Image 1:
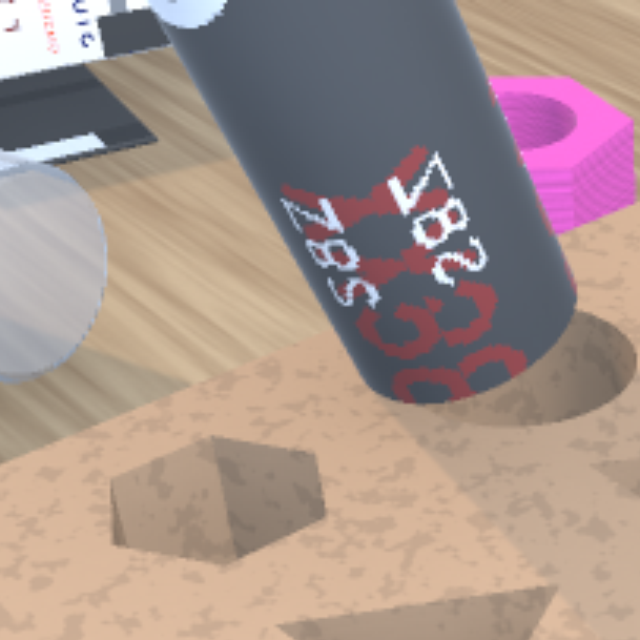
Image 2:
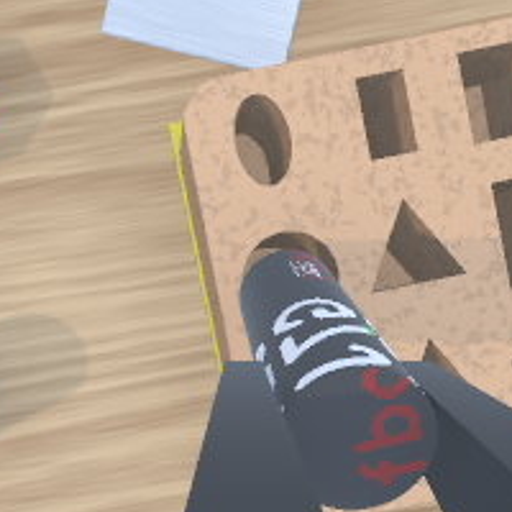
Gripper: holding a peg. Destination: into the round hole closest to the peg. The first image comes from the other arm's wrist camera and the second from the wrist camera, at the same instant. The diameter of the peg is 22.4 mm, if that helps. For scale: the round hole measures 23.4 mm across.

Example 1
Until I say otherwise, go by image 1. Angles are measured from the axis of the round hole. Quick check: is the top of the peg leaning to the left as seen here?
Yes.

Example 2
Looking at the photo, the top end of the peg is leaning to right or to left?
left

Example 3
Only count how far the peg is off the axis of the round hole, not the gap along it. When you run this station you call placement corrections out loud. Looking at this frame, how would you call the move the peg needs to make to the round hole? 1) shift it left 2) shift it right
2

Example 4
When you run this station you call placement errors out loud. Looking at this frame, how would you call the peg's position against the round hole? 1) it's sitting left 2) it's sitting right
1

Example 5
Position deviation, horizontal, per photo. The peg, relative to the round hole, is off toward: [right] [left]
Left

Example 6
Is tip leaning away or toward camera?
away

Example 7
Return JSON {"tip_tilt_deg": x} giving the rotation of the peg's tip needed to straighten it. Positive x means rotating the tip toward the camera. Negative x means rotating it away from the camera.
{"tip_tilt_deg": 7}

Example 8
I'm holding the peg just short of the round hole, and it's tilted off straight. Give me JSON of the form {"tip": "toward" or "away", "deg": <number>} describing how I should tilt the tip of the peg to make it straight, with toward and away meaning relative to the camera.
{"tip": "toward", "deg": 7}
